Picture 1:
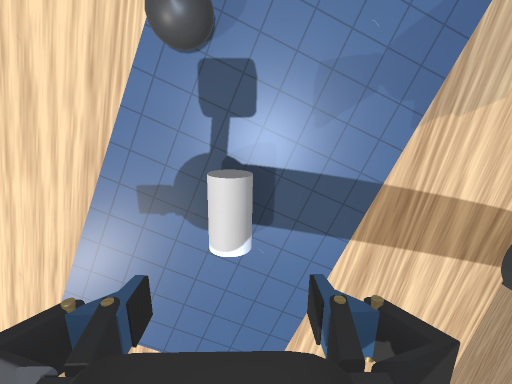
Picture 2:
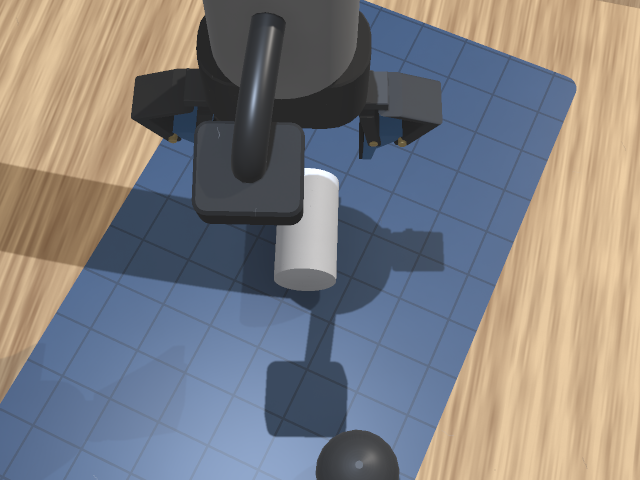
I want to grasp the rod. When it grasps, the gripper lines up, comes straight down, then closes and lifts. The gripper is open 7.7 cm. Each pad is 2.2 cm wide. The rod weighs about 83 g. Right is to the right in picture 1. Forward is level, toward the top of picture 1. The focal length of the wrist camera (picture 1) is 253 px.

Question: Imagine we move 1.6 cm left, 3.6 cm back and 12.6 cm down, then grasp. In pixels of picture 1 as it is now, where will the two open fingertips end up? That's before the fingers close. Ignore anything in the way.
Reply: [186, 244] and [263, 243]

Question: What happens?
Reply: It's held firmly, and lifts cleanly.

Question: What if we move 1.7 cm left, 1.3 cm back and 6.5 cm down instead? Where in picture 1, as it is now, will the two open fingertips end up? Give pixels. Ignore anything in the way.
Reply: [163, 253] and [266, 253]

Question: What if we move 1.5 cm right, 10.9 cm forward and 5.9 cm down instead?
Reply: [194, 75] and [321, 76]

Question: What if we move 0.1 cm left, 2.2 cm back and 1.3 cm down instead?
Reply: [161, 314] and [298, 312]

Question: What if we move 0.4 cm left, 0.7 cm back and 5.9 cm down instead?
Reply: [177, 250] and [284, 249]
